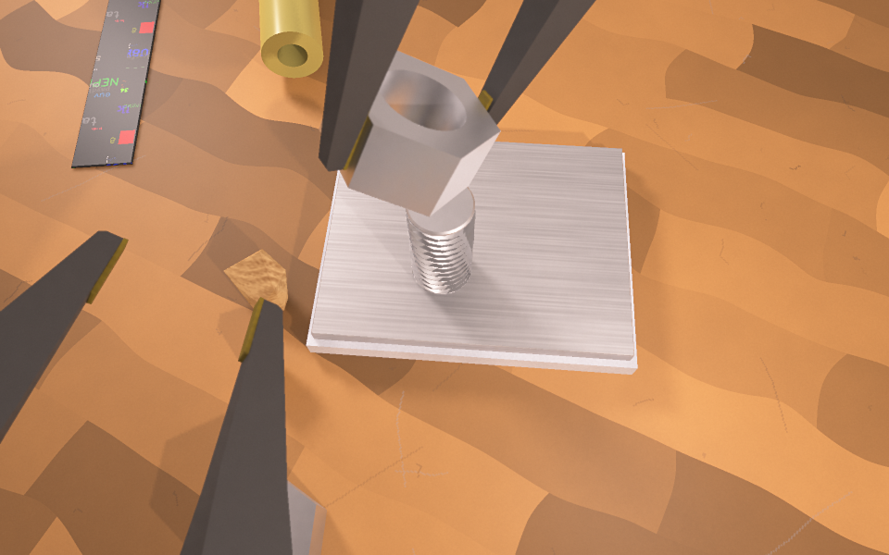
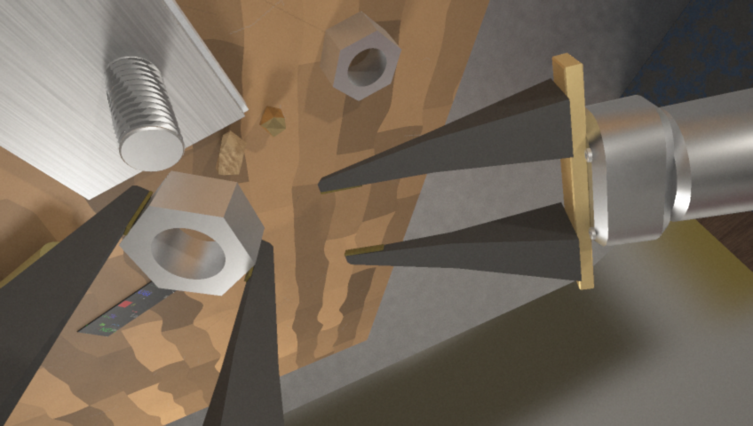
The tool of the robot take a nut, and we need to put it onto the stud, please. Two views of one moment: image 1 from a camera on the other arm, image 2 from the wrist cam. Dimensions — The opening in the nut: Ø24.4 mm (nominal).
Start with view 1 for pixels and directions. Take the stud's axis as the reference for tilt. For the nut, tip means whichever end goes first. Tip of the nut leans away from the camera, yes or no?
No
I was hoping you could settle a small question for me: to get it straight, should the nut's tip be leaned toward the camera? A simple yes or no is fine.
No
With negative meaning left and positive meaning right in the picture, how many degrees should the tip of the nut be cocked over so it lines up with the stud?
25.2°
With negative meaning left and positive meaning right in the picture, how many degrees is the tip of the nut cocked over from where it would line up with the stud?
-25.2°
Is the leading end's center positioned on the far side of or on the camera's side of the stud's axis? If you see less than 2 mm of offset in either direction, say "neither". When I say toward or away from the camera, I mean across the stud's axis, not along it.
camera's side
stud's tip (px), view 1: (440,203)
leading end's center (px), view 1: (395,159)
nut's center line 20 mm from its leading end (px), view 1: (422,100)
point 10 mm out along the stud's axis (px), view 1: (439,186)
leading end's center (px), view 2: (205,217)
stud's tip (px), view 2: (153,151)
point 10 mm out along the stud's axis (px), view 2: (157,168)
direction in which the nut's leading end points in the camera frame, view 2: [-0.04, -0.63, 0.77]
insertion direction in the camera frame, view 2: [-0.44, -0.75, 0.49]
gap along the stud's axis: 32.6 mm
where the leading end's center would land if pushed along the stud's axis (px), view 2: (186,159)
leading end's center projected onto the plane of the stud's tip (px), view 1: (403,219)
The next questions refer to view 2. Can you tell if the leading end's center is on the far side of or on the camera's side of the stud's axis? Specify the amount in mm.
far side, 7.5 mm
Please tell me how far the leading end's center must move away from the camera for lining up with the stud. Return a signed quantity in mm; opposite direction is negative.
-7.5
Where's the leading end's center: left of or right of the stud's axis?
right
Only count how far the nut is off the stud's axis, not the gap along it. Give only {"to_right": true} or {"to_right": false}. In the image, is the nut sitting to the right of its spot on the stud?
{"to_right": true}
